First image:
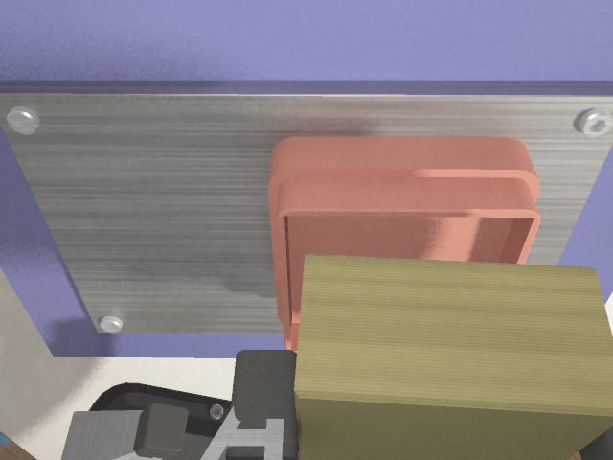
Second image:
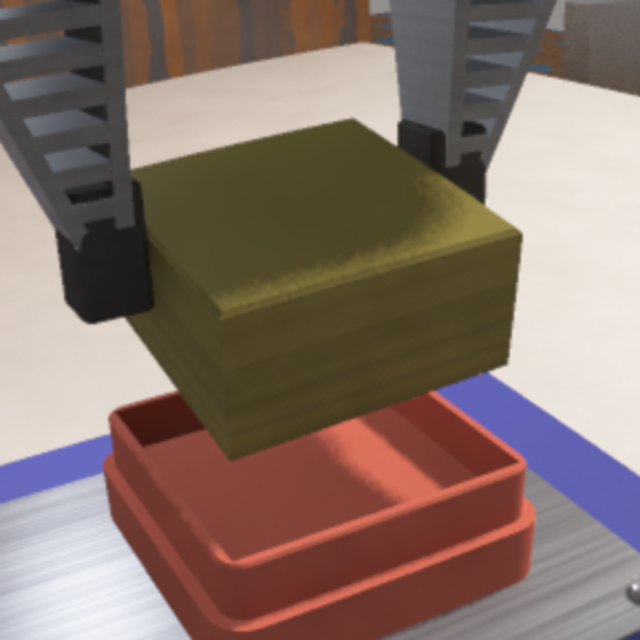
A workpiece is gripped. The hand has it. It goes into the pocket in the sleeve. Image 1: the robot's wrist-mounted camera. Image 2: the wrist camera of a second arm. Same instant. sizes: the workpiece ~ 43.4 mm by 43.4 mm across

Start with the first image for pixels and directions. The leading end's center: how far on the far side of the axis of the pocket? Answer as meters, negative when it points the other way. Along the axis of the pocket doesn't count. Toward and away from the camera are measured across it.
-0.007
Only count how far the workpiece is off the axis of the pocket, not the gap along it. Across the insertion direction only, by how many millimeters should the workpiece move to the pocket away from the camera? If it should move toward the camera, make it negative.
+7 mm
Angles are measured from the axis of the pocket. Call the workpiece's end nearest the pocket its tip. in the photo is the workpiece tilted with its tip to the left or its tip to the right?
right
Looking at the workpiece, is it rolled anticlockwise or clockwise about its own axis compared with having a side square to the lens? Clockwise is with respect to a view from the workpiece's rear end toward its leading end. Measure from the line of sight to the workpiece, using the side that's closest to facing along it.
clockwise
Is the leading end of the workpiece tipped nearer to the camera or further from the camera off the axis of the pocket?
nearer
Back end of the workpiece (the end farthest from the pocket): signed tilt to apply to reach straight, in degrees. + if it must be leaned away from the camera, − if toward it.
-8°
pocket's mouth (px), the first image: (396, 293)
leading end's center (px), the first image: (426, 322)
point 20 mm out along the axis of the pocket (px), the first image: (405, 380)
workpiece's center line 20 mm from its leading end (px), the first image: (432, 434)
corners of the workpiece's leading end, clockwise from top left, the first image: (309, 253), (587, 267), (512, 372), (311, 361)
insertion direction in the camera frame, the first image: [0.02, -0.72, 0.69]
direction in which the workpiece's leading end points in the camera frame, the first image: [0.07, -0.82, 0.57]
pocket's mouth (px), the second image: (306, 435)
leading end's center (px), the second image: (301, 334)
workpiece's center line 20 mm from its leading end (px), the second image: (298, 214)
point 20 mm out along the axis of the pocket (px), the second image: (301, 309)
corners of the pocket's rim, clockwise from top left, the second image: (114, 411), (360, 343), (520, 462), (232, 561)
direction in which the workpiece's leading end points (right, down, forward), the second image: [0.04, 0.75, 0.66]
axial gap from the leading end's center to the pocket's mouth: 0.012 m
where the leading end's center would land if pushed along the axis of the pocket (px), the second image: (304, 407)
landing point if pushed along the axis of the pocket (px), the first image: (418, 269)
